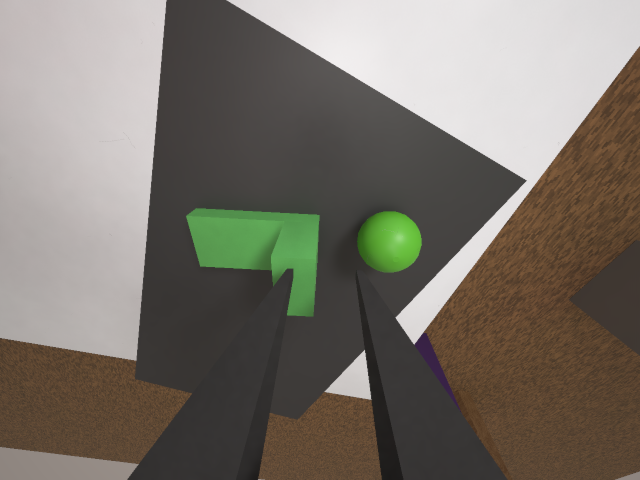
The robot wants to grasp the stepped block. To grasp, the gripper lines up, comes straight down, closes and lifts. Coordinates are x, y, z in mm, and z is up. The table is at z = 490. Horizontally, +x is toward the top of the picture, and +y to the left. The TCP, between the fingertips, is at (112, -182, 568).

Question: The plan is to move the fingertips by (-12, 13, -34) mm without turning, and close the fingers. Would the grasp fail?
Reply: Yes
